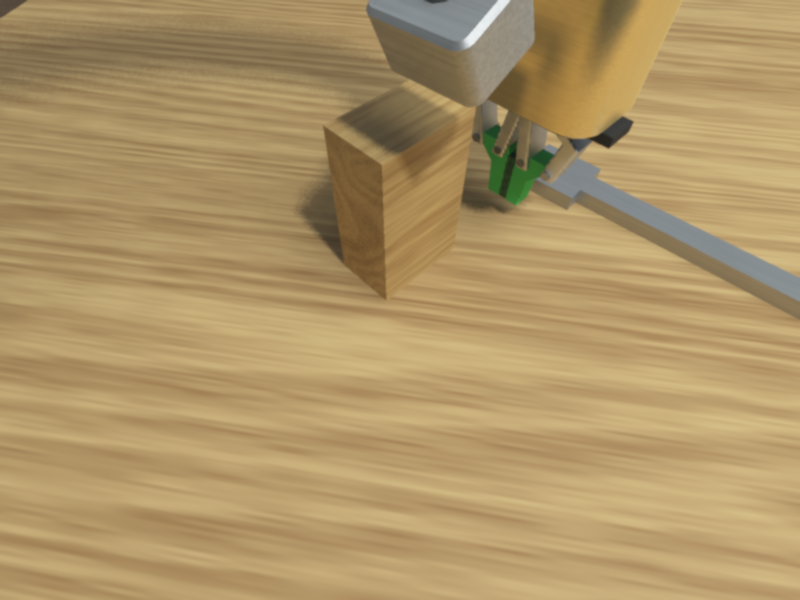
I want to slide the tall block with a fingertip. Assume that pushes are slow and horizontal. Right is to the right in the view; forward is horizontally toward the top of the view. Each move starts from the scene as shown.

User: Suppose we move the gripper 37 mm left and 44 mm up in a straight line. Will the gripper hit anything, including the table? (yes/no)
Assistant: no

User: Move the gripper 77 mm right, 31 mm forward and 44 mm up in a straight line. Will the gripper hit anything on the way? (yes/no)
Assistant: no

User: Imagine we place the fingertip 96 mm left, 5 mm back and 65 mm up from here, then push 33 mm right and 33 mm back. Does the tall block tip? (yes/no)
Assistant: yes

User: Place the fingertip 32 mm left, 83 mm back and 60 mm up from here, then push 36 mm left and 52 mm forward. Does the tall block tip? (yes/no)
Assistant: yes

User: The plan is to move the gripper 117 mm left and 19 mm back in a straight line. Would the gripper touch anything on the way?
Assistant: Yes.

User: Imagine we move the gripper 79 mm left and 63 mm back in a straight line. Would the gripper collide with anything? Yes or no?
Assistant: Yes

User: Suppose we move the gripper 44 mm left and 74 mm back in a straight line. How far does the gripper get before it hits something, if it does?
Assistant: About 21 mm

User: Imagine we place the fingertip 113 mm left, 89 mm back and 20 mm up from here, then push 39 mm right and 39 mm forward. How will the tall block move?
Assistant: It slides along with almost no turn.
